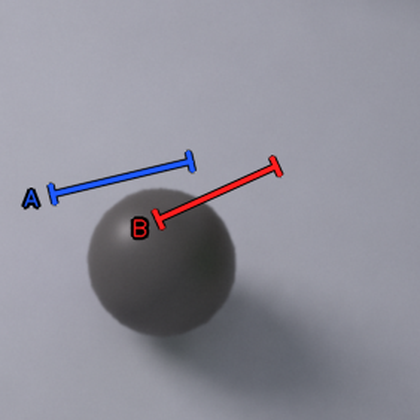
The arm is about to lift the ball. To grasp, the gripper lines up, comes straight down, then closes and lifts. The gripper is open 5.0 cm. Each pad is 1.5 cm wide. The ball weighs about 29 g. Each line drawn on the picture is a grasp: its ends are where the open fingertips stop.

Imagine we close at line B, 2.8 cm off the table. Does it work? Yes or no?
No
